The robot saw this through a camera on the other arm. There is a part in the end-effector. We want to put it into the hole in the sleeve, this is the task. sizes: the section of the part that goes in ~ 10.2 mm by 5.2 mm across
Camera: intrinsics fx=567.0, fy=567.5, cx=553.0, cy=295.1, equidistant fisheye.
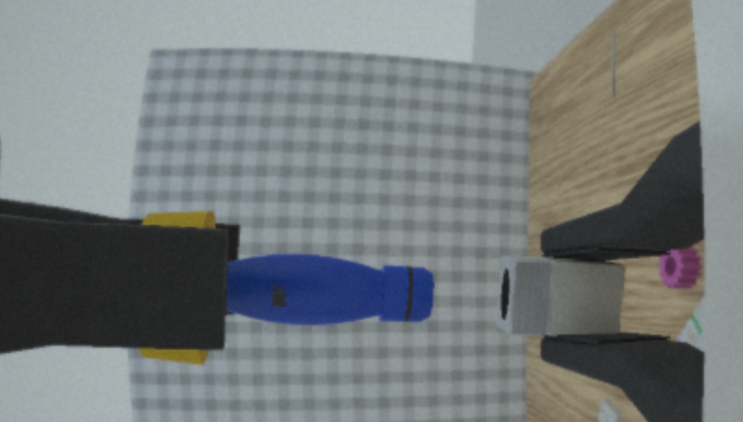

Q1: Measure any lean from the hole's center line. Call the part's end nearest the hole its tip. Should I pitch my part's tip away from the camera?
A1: No.
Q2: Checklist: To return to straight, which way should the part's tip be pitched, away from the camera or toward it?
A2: The tip should be pitched 6° toward the camera.
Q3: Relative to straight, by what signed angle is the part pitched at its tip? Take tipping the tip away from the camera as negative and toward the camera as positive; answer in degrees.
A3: -6°
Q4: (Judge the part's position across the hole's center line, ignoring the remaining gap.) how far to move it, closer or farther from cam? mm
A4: farther, 1.9 mm
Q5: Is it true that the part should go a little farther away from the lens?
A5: Yes
